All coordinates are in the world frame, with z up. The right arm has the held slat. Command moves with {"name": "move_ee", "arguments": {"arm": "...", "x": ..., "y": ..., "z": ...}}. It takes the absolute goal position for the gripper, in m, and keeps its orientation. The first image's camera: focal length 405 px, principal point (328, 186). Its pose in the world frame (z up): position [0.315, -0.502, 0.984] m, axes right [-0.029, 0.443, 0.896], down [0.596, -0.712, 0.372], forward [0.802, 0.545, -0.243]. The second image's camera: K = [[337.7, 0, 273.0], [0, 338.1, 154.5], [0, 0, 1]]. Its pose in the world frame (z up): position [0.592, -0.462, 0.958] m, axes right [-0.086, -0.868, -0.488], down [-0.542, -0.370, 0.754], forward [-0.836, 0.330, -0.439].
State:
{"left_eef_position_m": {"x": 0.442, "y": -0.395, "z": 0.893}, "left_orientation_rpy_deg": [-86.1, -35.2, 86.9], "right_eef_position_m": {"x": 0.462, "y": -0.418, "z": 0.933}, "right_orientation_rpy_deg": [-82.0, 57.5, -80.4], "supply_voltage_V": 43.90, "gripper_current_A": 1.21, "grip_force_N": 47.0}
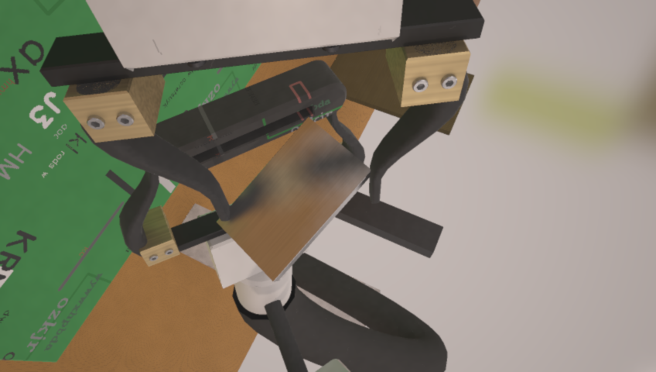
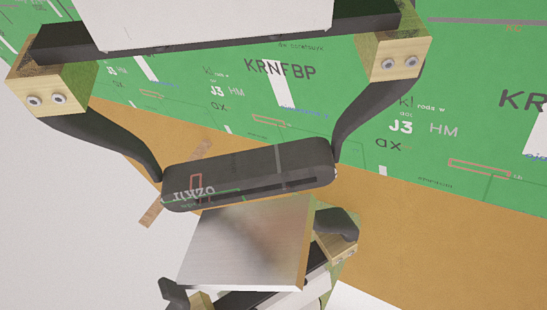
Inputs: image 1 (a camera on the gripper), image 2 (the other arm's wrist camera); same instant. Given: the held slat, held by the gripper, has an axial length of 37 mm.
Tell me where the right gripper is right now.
{"x": 0.462, "y": -0.418, "z": 0.933}

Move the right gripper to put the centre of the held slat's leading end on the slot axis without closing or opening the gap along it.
{"name": "move_ee", "arguments": {"arm": "right", "x": 0.453, "y": -0.418, "z": 0.933}}

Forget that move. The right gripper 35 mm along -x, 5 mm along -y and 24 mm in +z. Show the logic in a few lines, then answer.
Now at {"x": 0.462, "y": -0.418, "z": 0.933}
Move by {"x": -0.035, "y": -0.005, "z": 0.024}
x: 0.462 - 0.035 = 0.427
y: -0.418 - 0.005 = -0.423
z: 0.933 + 0.024 = 0.957
Answer: {"name": "move_ee", "arguments": {"arm": "right", "x": 0.427, "y": -0.423, "z": 0.957}}
